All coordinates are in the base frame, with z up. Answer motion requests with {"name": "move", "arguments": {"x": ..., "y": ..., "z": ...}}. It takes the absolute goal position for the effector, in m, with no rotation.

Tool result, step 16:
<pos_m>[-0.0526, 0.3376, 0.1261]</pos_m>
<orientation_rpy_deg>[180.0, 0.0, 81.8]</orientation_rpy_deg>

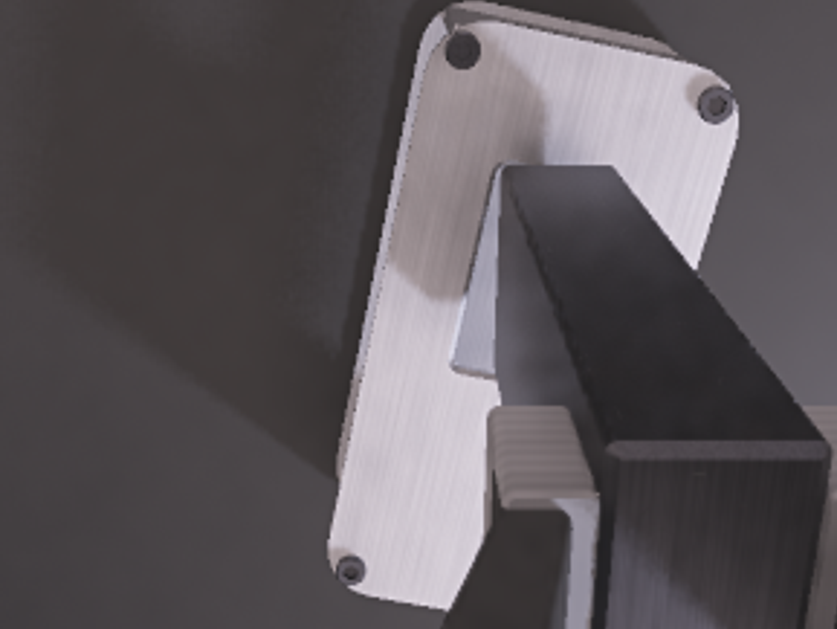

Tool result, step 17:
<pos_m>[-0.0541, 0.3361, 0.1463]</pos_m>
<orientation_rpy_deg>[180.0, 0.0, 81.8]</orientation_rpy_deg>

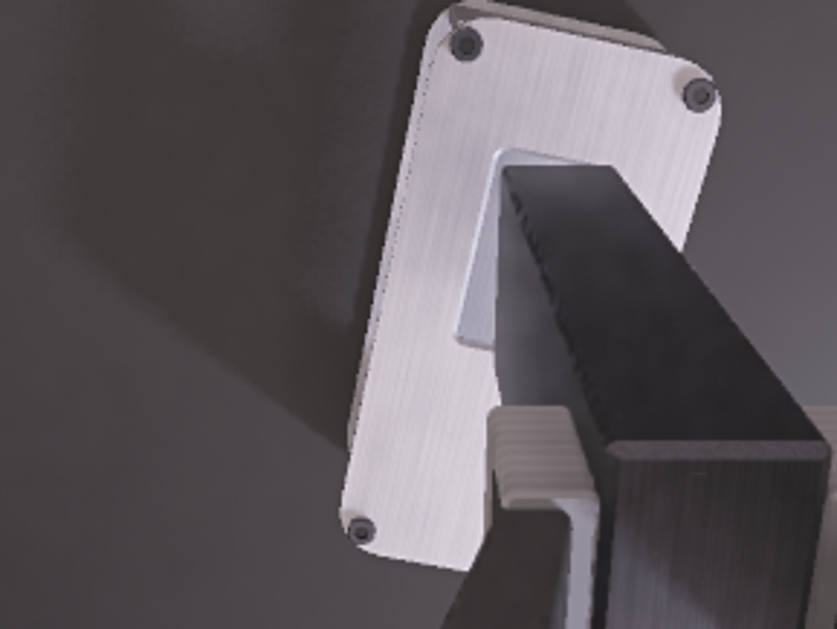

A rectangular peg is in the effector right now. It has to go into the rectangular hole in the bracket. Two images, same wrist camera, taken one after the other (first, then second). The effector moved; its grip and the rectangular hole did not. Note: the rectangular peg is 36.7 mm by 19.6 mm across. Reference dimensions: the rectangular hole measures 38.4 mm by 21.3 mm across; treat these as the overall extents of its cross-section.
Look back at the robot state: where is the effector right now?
[-0.0541, 0.3361, 0.1463]

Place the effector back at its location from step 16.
{"name": "move", "arguments": {"x": -0.0526, "y": 0.3376, "z": 0.1261}}
